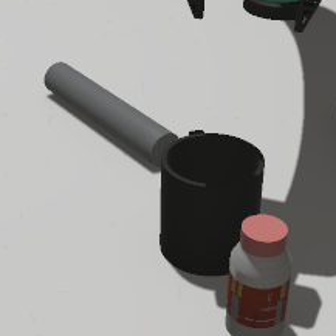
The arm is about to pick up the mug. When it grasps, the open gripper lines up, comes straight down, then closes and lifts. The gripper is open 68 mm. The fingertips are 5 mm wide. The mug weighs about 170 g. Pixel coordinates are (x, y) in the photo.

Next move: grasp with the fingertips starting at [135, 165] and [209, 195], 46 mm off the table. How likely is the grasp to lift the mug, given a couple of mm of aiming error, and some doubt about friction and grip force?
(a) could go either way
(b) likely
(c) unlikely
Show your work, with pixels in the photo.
Way in: clear.
The fingers overlap it by 31 mm from their tips.
Width at the pads: 3 mm
Once gripped, the pads press on it head-on.
Weight: about 170 g
Center of mass: [208, 205], 31 mm horizontally from the middle of where it's gripped
The pads can hold that.
Answer: b
